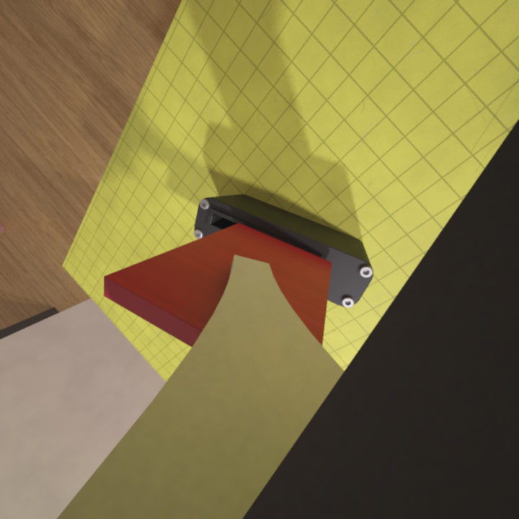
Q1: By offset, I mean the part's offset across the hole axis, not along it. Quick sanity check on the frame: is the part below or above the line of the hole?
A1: Below

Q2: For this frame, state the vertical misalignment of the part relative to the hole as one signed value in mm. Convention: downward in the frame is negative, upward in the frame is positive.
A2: -4 mm

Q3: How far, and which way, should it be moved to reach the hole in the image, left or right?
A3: 20 mm left

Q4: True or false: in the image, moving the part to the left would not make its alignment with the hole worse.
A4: True
